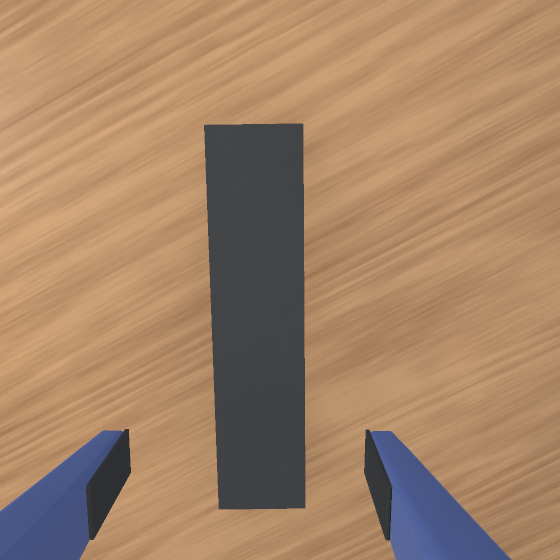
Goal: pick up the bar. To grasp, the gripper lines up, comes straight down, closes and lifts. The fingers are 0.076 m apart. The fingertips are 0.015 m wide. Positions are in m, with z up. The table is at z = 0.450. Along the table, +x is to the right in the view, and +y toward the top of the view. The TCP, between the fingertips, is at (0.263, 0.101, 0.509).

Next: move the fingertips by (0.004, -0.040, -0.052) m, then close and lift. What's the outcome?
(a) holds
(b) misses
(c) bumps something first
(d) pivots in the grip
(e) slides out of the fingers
a
